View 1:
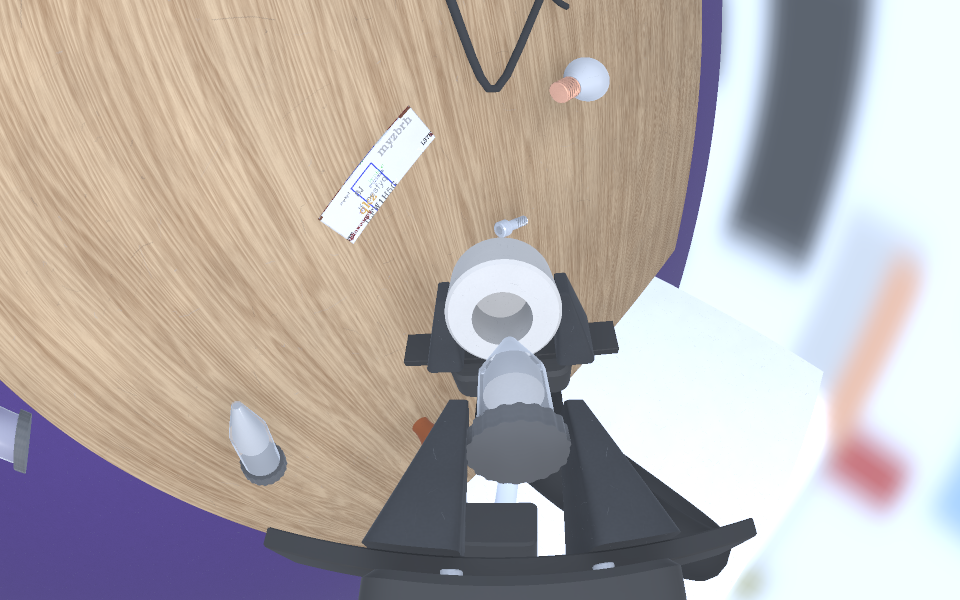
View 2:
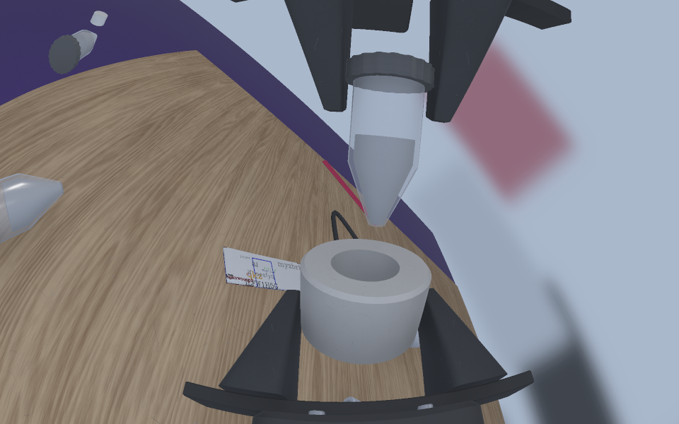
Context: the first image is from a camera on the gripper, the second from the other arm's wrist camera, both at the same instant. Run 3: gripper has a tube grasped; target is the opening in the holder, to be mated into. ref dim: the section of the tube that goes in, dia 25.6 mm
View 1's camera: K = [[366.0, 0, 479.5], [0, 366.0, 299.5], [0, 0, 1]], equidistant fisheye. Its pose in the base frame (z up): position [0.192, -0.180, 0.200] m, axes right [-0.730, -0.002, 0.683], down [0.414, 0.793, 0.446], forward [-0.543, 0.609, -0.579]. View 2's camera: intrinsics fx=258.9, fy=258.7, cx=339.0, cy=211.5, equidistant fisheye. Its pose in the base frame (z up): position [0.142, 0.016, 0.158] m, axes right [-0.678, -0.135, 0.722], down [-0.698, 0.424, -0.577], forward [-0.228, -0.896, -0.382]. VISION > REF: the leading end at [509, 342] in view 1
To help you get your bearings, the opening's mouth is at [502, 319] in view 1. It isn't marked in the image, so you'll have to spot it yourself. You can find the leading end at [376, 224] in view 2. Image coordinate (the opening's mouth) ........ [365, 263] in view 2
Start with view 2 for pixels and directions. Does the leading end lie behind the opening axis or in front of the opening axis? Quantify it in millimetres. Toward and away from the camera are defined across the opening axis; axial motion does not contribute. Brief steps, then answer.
View 2: leading end at [376, 224], opening at [365, 263]
View 1: leading end at [509, 342], opening at [502, 319]
Let g be the gap along the axis, d the offset away from view 2's camera, and s the offset to the right in view 2
s ≈ 2.5 mm
In view 2 it looks 15.4 mm out along the axis: 0.89 g + 0.45 d - 0.01 s = 15.4
In view 1 it looks 10.0 mm out along the axis: 0.51 g - 0.85 d + 0.1 s = 10.0
Solving: g = 17.7 mm, d = -0.8 mm
=> 0.8 mm in front
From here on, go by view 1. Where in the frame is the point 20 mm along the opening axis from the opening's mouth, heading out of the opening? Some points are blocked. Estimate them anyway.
[503, 344]
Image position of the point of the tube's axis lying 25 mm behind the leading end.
[512, 381]
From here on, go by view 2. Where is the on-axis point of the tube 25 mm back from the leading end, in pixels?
[383, 158]
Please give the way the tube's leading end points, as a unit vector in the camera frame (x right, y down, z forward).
[-0.07, 0.96, 0.28]
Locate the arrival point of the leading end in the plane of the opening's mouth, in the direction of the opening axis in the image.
[371, 265]
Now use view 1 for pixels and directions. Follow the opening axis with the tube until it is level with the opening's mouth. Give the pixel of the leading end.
[507, 321]
